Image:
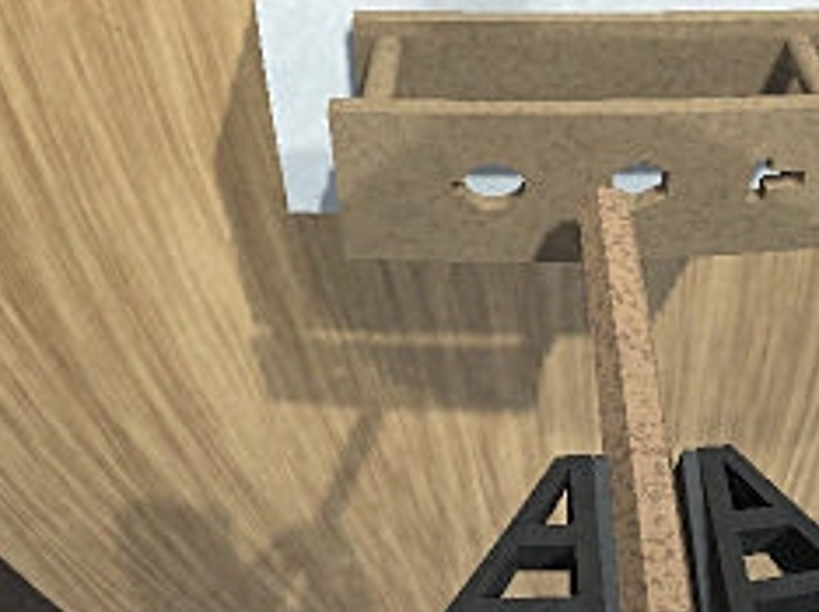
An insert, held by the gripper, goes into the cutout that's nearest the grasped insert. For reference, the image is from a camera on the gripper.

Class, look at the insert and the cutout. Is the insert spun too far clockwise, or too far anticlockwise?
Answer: anticlockwise
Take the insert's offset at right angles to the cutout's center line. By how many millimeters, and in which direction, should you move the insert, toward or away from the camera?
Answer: 2.9 mm away from the camera
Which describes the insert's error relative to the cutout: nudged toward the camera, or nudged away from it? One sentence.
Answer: It's nudged toward the camera.
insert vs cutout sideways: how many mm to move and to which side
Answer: 5.4 mm, right
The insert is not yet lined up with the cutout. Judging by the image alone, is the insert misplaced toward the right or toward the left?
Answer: Toward the left
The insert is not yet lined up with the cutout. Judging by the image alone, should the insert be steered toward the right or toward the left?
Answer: Toward the right
